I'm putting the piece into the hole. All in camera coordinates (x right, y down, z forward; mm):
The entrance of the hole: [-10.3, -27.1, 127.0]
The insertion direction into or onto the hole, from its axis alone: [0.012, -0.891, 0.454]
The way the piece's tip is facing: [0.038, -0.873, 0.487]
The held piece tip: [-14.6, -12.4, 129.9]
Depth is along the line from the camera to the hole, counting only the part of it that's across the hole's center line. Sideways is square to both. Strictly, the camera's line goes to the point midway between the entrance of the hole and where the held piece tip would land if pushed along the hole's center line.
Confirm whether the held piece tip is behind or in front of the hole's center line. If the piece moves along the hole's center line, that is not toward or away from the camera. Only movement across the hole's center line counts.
behind
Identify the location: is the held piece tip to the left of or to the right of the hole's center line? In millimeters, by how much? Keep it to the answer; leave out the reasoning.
left, 3.0 mm
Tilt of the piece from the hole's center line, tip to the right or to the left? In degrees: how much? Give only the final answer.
right, 1.8°
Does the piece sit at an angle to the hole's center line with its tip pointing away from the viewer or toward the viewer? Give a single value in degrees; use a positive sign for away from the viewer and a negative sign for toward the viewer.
2.0
